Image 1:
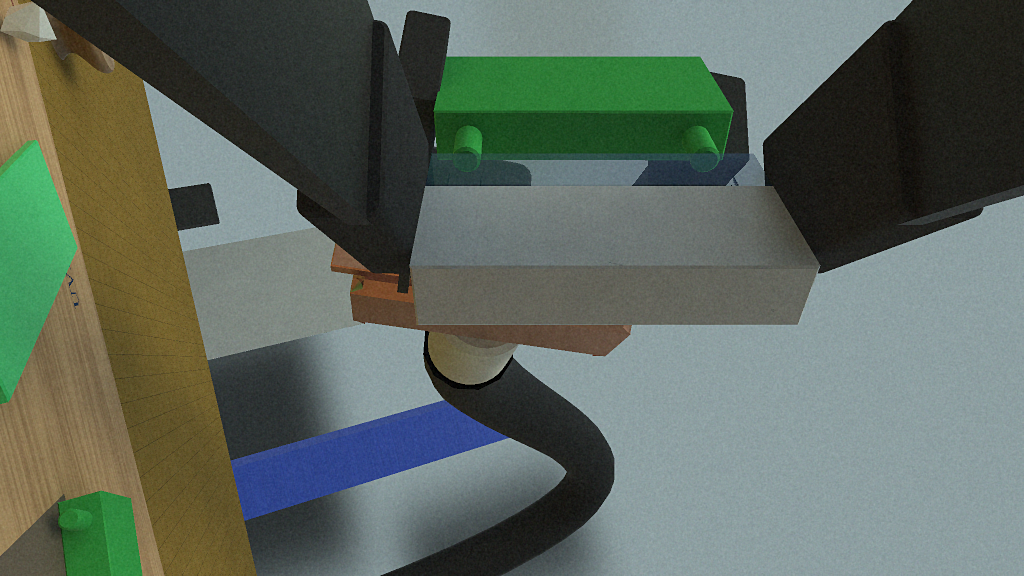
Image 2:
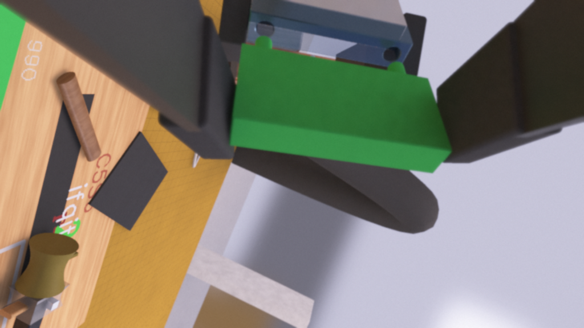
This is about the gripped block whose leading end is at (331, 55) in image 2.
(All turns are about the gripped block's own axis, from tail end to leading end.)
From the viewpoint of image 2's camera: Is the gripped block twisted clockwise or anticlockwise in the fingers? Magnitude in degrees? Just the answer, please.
12° clockwise
